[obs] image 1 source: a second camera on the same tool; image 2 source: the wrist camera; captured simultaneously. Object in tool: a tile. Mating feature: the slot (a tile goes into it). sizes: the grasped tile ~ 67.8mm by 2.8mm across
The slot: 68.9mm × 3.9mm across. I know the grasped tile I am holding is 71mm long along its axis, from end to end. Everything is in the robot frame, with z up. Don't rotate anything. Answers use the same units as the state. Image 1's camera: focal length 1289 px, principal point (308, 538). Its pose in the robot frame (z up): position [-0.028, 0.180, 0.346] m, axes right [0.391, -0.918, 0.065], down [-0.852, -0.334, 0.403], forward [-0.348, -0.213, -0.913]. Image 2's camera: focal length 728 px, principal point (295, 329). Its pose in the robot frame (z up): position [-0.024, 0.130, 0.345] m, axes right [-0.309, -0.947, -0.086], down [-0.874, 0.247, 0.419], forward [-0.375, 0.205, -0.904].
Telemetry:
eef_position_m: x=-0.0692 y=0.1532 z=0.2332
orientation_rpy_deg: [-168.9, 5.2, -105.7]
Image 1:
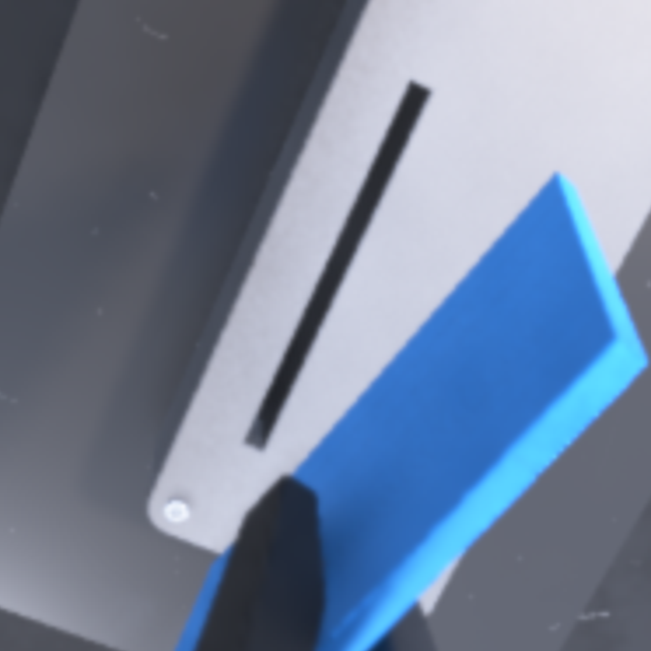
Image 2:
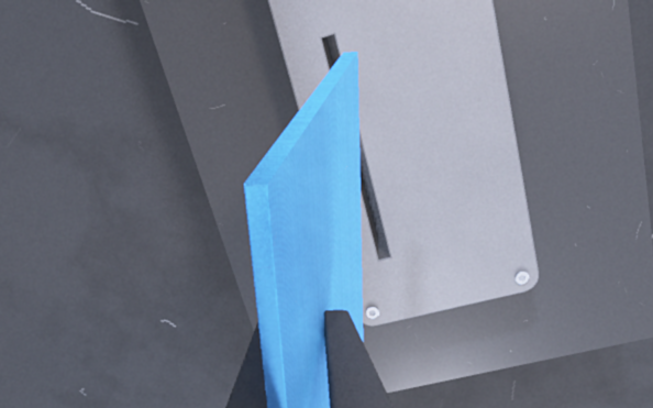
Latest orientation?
[-168.9, 5.2, -105.7]

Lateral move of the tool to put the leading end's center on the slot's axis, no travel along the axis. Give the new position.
x=-0.0695 y=0.1532 z=0.2332
